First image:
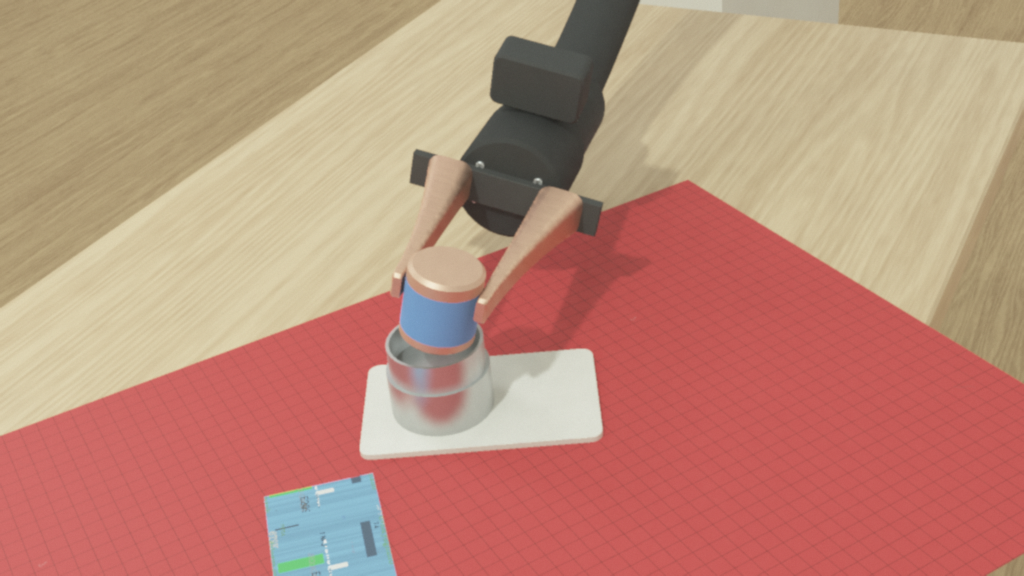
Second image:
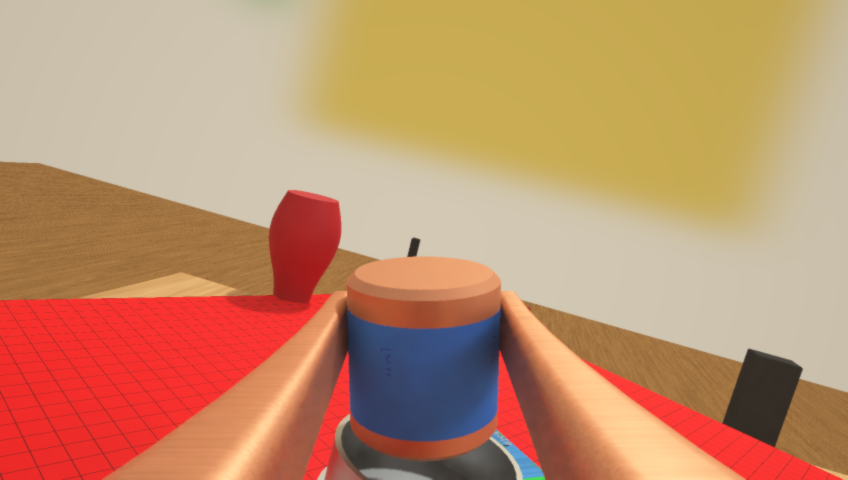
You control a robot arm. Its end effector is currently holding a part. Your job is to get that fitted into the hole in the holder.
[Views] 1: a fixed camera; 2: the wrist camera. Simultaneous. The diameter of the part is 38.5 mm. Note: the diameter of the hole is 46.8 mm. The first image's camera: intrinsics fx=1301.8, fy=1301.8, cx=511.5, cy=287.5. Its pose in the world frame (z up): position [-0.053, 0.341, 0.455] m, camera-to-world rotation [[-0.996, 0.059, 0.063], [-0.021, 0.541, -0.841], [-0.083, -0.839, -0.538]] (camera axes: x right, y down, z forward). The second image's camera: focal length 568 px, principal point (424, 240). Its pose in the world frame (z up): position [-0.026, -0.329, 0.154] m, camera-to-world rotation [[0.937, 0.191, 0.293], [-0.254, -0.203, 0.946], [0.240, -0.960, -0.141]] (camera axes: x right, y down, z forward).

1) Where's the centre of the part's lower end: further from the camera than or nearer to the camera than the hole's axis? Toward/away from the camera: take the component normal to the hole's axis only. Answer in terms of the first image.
nearer
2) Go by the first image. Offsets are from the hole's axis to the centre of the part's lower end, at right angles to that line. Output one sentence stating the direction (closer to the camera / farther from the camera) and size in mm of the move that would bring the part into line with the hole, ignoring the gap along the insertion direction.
Move it 3.6 mm farther from the camera.
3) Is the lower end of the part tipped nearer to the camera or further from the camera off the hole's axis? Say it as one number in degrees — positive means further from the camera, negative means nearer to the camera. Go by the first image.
3.6
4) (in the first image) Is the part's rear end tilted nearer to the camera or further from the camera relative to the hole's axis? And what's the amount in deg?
3.6° nearer
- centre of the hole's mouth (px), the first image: (434, 339)
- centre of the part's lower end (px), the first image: (436, 333)
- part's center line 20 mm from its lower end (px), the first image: (441, 301)
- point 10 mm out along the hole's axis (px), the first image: (432, 323)
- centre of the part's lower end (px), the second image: (423, 424)
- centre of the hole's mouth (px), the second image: (429, 451)
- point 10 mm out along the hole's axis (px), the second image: (438, 416)
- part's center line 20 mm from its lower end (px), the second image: (423, 352)
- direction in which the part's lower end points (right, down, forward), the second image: [0.00, 0.98, 0.18]
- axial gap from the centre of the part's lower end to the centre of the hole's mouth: 5.7 mm
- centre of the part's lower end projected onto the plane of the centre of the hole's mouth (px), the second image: (418, 443)
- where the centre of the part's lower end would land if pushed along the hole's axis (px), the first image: (437, 343)
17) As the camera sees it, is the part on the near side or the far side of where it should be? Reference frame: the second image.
the far side
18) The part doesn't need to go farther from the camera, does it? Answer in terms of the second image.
No, it doesn't.
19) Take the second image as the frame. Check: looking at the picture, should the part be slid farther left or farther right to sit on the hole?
Farther right
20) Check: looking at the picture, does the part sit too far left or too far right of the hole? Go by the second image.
Too far left
